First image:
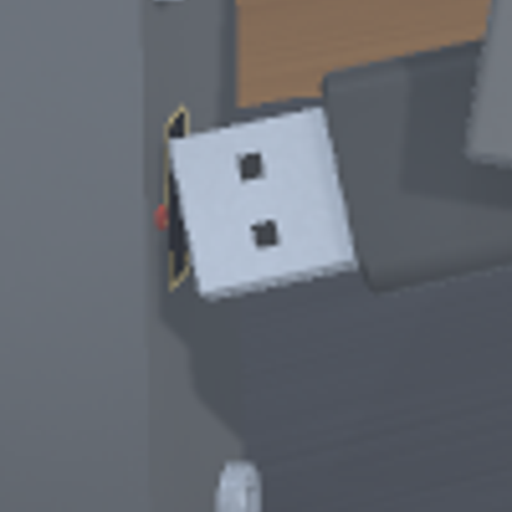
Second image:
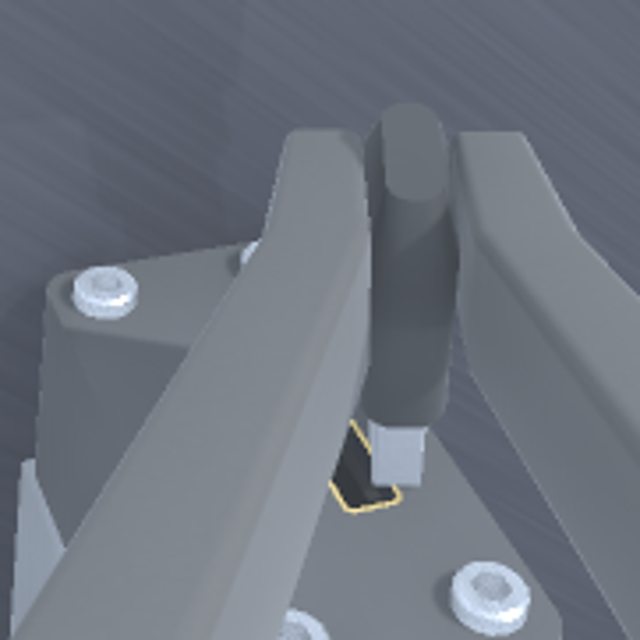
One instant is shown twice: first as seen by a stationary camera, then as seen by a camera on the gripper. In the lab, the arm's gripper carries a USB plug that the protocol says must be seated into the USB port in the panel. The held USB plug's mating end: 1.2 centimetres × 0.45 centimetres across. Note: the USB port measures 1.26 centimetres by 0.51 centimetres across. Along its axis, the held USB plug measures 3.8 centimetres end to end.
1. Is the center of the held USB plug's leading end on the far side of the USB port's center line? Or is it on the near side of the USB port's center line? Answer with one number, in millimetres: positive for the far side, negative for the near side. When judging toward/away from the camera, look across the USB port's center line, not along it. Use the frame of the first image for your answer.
-5

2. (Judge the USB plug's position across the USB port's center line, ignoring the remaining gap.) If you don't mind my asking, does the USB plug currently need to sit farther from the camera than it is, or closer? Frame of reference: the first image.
farther

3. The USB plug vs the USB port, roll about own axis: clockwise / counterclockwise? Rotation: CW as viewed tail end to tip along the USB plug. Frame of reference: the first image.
clockwise

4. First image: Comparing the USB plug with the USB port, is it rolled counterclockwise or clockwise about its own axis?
clockwise

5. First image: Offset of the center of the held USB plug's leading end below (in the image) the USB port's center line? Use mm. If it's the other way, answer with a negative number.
+2

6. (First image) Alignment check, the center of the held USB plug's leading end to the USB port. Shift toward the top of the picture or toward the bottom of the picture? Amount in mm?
2 mm up

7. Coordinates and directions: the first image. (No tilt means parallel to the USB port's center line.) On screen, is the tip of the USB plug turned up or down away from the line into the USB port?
down

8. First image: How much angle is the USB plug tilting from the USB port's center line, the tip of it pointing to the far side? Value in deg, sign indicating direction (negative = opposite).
-6.9

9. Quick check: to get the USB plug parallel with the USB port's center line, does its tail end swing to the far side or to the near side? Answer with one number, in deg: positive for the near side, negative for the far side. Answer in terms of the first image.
+6.9

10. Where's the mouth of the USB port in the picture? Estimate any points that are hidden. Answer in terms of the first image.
(176, 198)

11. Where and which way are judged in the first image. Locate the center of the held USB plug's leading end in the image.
(186, 220)

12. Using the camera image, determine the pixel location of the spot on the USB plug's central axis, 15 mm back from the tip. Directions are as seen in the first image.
(385, 177)

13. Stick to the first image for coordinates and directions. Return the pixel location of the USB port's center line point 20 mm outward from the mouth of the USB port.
(441, 210)

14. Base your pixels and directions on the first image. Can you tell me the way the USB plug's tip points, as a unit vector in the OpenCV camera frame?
[-0.97, 0.22, -0.14]

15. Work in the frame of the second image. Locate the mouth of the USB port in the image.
(345, 458)

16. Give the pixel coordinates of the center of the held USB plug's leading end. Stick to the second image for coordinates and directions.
(393, 429)

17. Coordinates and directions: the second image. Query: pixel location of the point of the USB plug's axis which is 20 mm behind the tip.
(402, 291)

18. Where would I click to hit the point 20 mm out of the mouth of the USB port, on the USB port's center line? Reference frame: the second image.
(368, 276)

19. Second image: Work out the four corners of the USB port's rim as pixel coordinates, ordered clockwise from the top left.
(294, 419), (342, 410), (399, 499), (349, 510)

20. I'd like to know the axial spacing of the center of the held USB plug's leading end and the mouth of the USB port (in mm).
2

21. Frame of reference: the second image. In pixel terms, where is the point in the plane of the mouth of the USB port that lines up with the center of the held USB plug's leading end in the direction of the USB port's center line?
(390, 446)

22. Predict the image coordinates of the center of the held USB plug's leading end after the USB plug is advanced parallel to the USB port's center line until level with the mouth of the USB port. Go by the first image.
(161, 219)

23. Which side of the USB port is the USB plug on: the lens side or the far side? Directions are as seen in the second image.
the far side

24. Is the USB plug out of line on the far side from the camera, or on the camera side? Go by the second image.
On the far side from the camera, 3 mm.
